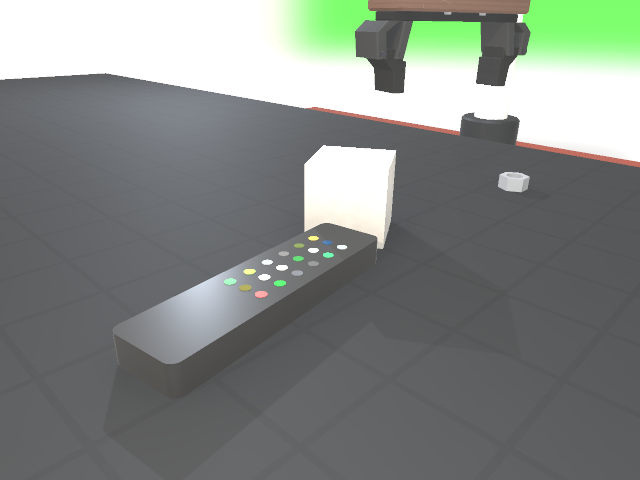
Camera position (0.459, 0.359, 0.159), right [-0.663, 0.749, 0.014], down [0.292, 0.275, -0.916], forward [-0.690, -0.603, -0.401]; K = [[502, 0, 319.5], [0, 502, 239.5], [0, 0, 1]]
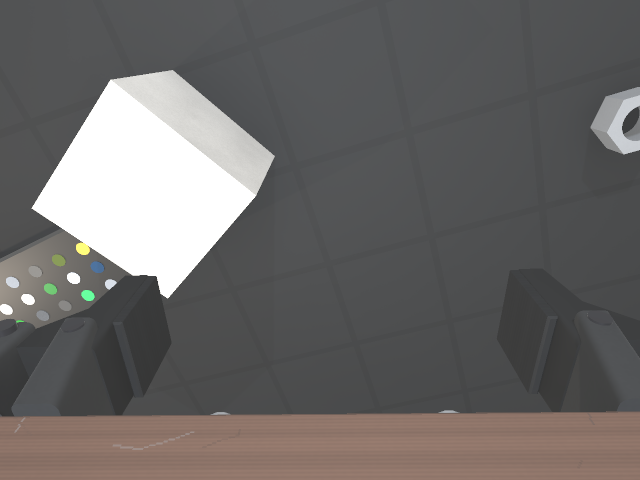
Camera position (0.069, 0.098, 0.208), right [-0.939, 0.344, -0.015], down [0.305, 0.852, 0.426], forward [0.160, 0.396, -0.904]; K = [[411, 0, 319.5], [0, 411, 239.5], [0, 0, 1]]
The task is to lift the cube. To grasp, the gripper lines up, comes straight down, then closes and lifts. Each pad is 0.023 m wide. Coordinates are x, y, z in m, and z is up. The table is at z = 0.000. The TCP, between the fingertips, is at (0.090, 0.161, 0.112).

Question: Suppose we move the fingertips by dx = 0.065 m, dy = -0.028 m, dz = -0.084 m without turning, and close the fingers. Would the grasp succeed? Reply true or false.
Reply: true
